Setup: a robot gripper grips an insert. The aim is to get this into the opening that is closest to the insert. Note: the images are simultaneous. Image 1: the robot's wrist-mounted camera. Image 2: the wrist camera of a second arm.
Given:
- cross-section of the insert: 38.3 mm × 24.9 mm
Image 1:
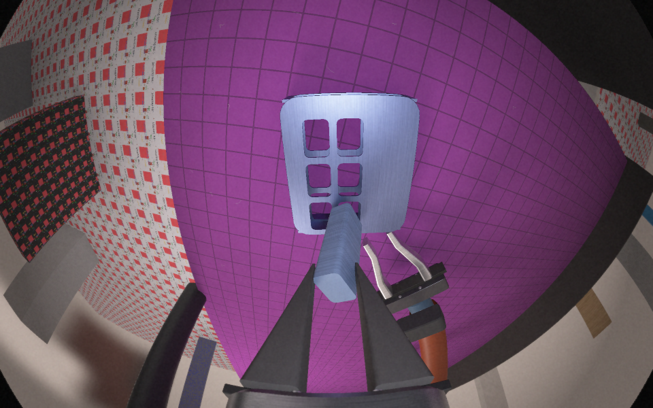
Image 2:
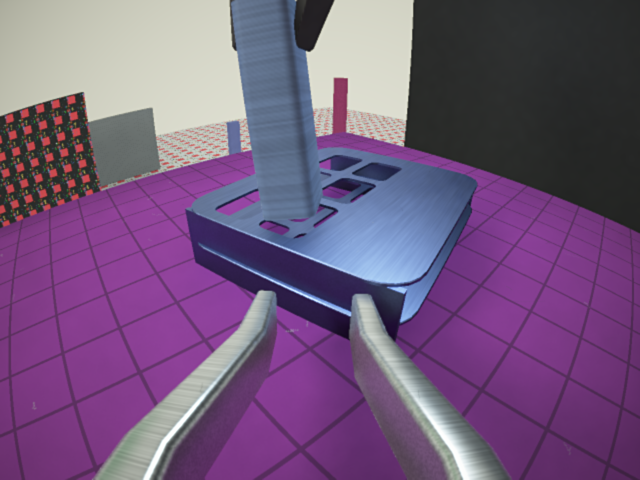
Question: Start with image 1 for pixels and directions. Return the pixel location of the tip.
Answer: [346, 218]
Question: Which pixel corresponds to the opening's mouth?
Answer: [349, 215]
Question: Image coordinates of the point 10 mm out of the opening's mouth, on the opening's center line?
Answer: [349, 221]
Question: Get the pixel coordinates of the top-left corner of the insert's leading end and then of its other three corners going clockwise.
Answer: [329, 209], [349, 201], [363, 227], [344, 233]
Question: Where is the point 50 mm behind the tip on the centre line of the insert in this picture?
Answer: [341, 248]
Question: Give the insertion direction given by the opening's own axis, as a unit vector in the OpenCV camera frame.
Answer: [0.01, -0.54, 0.84]
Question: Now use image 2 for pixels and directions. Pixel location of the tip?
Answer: [295, 205]
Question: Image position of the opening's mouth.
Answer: [300, 217]
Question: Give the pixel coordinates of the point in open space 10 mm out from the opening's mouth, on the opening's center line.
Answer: [299, 198]
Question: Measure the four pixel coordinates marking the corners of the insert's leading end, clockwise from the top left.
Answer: [279, 195], [323, 191], [314, 217], [261, 221]
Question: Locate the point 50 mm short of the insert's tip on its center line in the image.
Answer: [281, 104]
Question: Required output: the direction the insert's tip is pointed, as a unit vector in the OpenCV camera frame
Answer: [0.11, 0.90, 0.42]
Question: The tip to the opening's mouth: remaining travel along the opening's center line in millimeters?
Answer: 5 mm
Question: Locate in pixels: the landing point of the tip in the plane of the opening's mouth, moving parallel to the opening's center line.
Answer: [295, 215]
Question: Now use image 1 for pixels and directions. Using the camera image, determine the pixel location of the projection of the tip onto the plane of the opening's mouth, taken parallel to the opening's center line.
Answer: [346, 215]
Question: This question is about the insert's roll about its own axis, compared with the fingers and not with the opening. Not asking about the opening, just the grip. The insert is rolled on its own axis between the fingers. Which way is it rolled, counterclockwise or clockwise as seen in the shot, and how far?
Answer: Counterclockwise, 27.1°
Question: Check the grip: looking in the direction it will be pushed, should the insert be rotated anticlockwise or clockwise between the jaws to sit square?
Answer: It should be rotated clockwise between the jaws.
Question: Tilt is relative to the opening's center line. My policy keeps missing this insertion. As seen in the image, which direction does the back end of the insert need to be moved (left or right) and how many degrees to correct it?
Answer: Right, 8.7 degrees
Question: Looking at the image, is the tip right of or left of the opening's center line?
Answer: left
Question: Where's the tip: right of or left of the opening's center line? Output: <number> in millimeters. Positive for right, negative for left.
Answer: -3
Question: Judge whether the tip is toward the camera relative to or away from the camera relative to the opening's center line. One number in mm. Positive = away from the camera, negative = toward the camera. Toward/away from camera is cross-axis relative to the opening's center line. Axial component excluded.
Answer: -1
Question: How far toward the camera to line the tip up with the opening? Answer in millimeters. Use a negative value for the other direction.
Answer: -1
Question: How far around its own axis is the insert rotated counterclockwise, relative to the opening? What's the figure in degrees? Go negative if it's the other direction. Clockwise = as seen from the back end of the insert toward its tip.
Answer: +27.1
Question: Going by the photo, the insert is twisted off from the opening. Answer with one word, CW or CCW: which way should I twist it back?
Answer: CW
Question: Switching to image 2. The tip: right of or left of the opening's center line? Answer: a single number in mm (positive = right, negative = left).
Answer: -2
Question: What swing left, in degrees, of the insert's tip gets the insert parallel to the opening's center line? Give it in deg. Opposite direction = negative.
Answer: +6.9
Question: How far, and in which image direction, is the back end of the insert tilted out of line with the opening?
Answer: 6.9° to the left
